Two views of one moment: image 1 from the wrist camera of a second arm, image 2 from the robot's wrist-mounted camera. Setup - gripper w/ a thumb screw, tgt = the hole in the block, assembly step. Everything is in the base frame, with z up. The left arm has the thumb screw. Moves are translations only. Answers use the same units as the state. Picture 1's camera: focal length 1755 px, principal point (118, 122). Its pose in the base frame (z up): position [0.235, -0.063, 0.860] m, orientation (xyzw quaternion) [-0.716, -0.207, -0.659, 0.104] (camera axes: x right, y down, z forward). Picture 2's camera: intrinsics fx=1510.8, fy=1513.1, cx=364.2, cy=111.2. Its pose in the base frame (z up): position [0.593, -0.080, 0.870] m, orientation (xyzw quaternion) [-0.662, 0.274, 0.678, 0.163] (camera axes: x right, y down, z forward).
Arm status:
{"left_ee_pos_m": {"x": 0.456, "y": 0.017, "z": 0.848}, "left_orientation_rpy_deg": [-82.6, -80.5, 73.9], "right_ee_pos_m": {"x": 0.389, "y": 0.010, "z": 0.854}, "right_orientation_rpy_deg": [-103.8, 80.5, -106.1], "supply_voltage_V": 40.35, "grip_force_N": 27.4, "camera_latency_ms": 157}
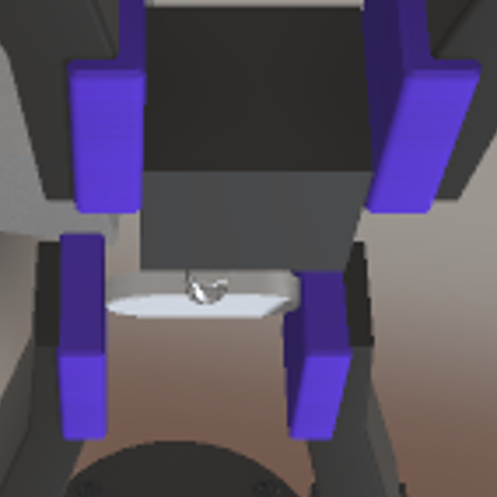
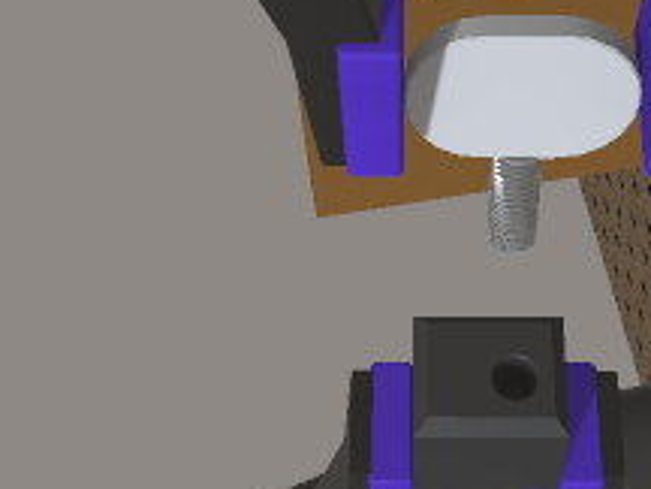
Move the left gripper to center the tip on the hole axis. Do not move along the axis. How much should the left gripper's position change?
{"x": 0.000, "y": -0.006, "z": -0.001}
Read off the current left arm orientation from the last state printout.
[-82.6, -80.5, 73.9]
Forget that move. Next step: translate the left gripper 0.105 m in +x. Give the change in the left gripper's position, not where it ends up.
{"x": 0.105, "y": 0.000, "z": 0.000}
